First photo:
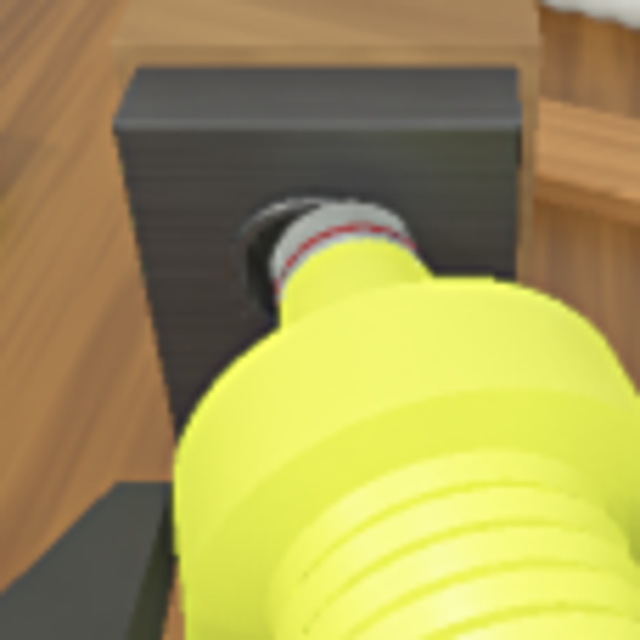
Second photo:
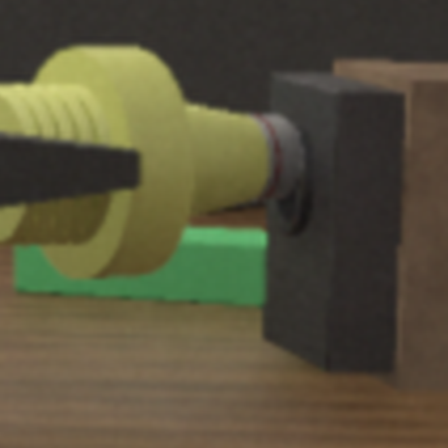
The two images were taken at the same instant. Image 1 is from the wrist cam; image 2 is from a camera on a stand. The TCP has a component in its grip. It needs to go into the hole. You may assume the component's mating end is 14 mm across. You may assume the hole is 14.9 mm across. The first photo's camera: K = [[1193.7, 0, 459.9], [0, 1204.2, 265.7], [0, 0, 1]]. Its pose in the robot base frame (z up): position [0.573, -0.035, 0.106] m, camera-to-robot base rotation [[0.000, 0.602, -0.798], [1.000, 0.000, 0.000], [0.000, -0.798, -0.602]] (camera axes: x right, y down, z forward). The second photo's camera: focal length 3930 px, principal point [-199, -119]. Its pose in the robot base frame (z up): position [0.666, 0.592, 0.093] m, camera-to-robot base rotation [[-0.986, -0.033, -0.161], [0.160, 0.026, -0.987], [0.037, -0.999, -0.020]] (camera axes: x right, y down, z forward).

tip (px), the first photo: [342, 258]
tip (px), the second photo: [280, 157]

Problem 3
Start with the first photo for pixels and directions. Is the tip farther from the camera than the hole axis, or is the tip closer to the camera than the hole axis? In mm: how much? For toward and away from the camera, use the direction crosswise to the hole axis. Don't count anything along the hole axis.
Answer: closer, 4 mm

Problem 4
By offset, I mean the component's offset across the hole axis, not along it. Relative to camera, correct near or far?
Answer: Far
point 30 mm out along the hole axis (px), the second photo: [112, 176]
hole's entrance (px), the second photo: [285, 179]
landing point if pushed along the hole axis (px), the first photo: [343, 247]
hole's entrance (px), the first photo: [319, 279]

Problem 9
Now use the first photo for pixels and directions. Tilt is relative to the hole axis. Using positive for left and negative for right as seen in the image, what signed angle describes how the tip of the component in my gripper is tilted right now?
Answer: 16°

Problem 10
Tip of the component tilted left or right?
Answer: Left
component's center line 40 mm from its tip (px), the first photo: [448, 587]
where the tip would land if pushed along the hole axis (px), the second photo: [291, 157]
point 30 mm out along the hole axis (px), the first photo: [284, 506]
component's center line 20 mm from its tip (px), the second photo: [177, 160]
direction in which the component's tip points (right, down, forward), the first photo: [-0.27, -0.60, 0.75]

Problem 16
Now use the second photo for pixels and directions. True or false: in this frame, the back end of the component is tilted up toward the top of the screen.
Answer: False

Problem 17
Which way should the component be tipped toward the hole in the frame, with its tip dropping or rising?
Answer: dropping

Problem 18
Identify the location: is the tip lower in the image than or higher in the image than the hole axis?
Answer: higher

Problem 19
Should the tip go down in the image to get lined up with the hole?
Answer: yes
